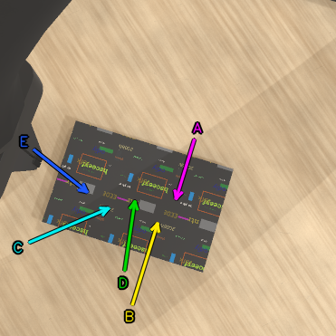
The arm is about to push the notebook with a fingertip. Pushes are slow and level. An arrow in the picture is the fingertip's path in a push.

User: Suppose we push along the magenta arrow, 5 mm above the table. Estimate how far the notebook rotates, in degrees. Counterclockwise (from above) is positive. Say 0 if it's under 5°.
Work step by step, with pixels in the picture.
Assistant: The push goes from (194, 139) to (176, 198).
In the picture, it goes mostly down.
The center of mass is at (138, 195).
The push's line passes right of the center of mass.
Pushing down, right of the center of mass, turns it clockwise.
Answer: -22
